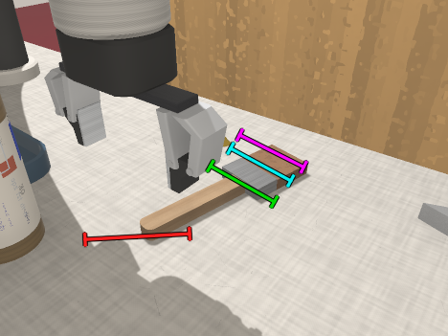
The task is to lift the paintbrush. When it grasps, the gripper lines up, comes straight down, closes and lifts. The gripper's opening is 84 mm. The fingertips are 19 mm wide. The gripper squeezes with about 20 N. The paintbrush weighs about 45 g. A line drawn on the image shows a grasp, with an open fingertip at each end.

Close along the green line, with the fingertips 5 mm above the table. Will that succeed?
Yes.
